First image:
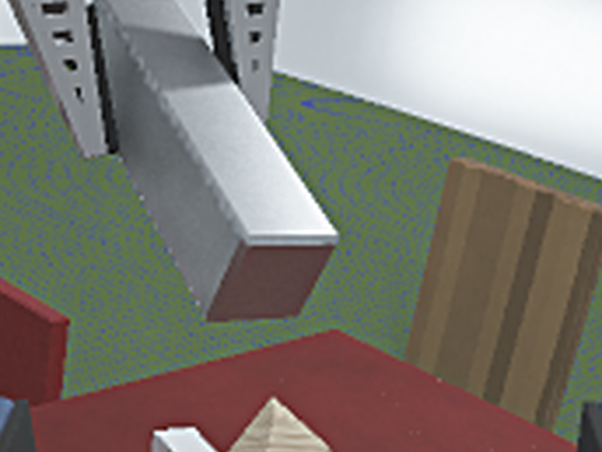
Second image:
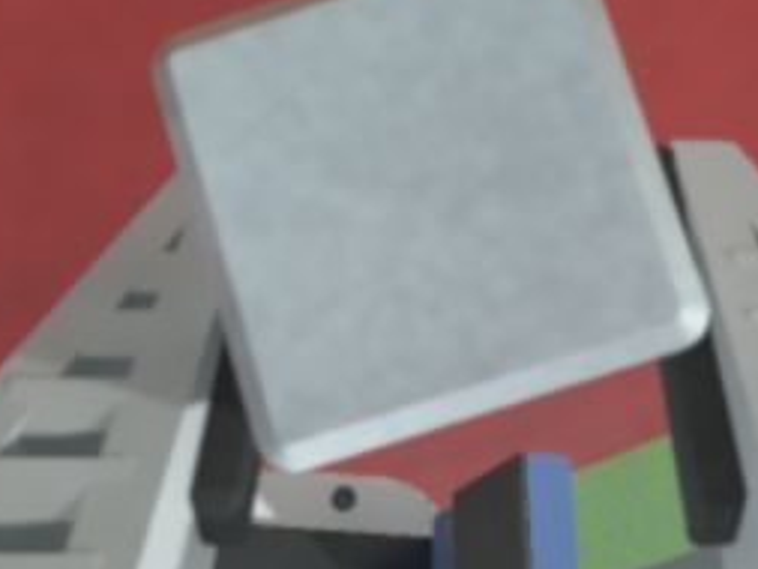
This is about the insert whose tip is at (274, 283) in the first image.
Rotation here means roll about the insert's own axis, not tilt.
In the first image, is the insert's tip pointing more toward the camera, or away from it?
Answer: Toward

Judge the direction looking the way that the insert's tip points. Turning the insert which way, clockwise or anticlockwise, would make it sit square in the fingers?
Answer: Clockwise
